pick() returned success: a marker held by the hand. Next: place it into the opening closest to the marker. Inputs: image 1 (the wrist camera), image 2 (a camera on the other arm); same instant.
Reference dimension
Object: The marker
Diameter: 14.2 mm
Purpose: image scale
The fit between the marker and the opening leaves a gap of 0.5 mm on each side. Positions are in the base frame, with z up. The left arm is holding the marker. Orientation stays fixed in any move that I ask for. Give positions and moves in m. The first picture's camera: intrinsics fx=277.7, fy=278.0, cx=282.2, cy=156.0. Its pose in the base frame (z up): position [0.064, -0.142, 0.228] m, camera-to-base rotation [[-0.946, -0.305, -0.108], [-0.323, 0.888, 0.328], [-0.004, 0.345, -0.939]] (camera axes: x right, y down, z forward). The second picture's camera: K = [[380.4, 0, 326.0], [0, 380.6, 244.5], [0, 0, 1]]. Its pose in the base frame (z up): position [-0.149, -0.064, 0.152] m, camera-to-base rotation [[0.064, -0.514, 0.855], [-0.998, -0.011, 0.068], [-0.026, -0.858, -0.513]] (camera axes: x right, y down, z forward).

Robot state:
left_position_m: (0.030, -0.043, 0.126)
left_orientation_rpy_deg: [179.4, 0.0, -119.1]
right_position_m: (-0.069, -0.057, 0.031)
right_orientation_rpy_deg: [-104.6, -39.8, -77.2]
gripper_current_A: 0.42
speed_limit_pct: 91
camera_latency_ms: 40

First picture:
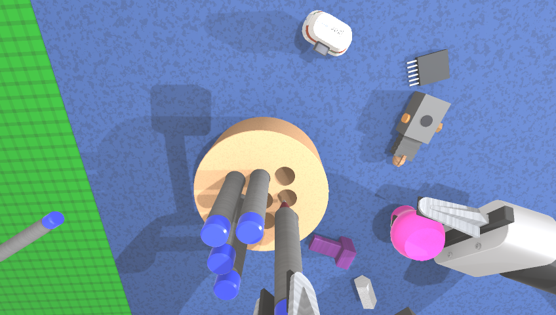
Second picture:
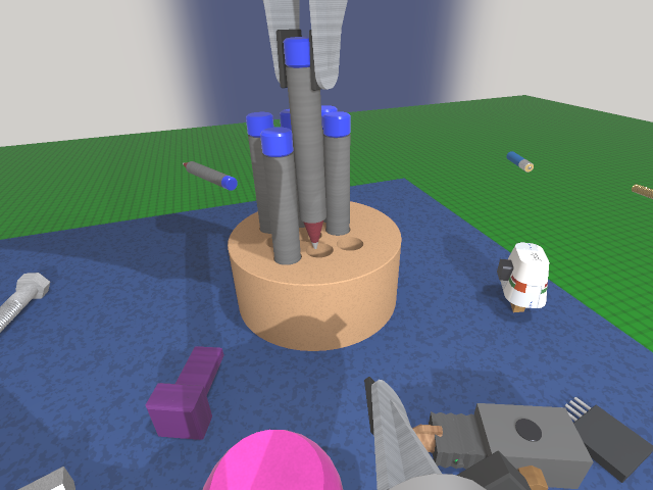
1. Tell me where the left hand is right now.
(0.030, -0.043, 0.126)
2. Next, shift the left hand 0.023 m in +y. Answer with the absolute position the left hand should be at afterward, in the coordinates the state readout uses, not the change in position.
(0.030, -0.020, 0.126)
